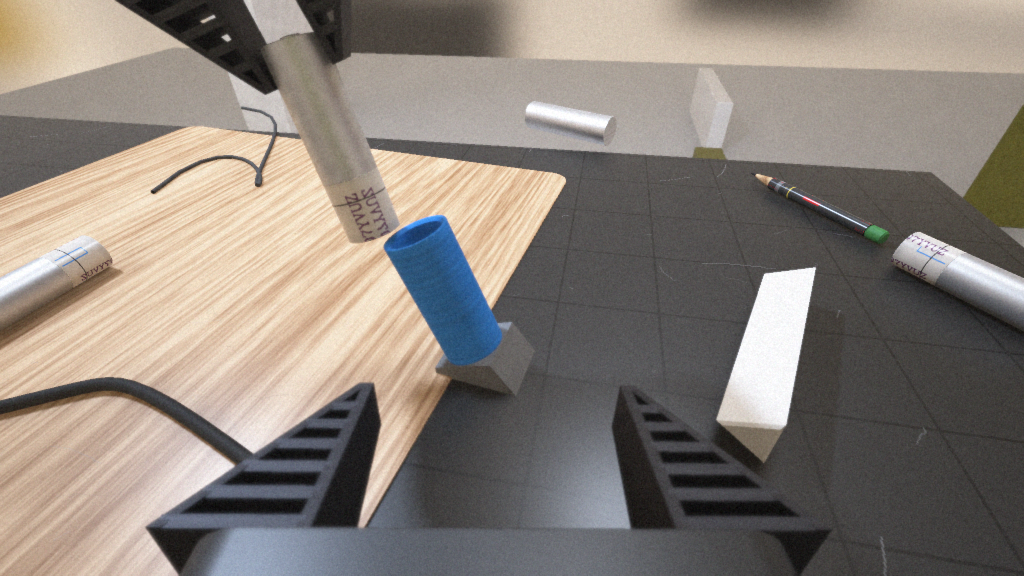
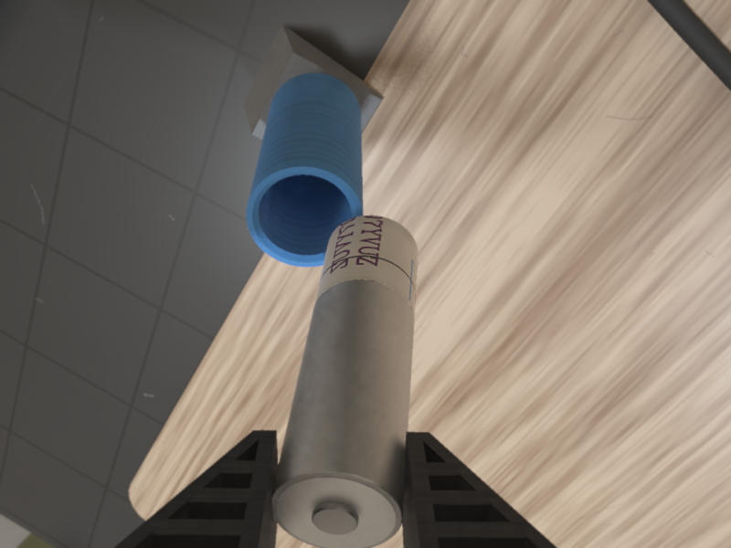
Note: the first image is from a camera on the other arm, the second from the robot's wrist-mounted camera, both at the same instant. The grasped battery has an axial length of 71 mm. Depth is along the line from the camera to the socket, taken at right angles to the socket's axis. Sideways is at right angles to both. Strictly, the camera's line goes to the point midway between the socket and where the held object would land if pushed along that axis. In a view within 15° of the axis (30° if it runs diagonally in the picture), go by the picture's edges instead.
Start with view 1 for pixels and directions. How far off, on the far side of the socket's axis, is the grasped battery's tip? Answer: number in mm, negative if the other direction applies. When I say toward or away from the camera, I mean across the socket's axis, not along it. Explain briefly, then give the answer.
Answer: View 1: tip at [375, 232], socket at [414, 232]
View 2: tip at [372, 252], socket at [304, 219]
Let g be the gap along the axis, d the offset away from view 1's camera, and s the offset to the right in view 1
s ≈ -13.6 mm
In view 1 it looks 6.8 mm out along the axis: 0.96 g + 0.3 d + 0.01 s = 6.8
In view 2 it looks 5.9 mm out along the axis: 0.52 g + 0.8 d + 0.32 s = 5.9
Solving: g = 4.0 mm, d = 10.2 mm
So: 10.2

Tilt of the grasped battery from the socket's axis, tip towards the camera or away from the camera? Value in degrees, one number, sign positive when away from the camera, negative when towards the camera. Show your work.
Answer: If it were straight, the grasped battery would be seen about 75° from end-on
It's seen about 76° from end-on
Its tail end leans 76 - 75 = 1° away from the camera, so its tip points towards the camera
So: -1

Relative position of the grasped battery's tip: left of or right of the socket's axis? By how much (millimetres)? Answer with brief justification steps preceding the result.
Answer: Tip at [375, 232], socket at [414, 232]
Gap along the axis ≈ 4.2 mm
Pushed straight in, it lands at [380, 241]
Its miss has a component of 34.8 px left
Scale that way ≈ 2.56 px/mm
Offset = 34.8 / 2.56 = 13.6 mm
So: Left, 13.6 mm

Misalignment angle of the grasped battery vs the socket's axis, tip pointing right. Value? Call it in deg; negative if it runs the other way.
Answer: -6

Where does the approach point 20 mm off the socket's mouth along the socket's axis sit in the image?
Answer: [390, 185]

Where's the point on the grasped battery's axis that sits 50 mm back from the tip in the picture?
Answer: [318, 102]

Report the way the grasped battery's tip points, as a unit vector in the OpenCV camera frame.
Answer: [0.27, 0.86, 0.44]

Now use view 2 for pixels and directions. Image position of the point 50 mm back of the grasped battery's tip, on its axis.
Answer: [349, 417]

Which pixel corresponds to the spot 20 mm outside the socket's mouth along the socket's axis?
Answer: [299, 268]

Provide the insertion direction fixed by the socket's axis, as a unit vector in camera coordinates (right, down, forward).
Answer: [-0.01, -0.58, 0.82]

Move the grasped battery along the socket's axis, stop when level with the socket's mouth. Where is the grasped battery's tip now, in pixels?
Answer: [372, 242]
